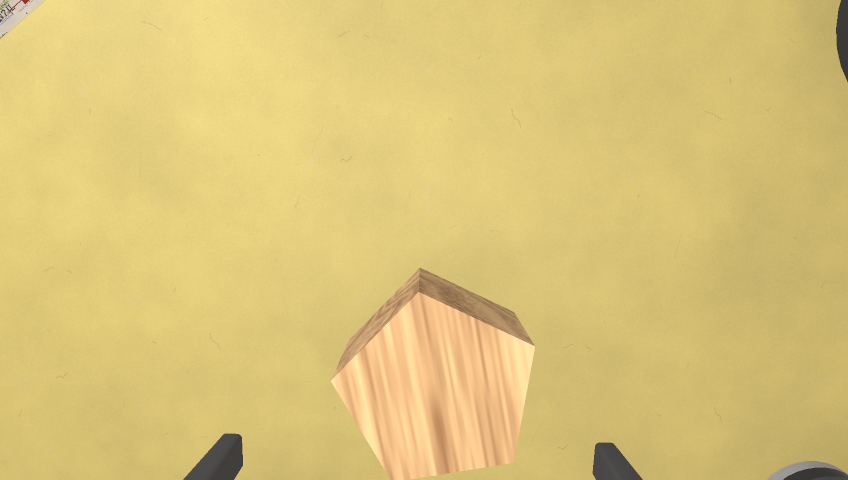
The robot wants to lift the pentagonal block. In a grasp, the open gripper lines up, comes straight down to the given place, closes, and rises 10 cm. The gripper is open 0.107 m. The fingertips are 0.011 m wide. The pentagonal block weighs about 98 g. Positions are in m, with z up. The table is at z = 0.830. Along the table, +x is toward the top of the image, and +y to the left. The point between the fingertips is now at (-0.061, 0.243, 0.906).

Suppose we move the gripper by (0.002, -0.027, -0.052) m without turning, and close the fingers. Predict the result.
A finger hits the pentagonal block on the way in.
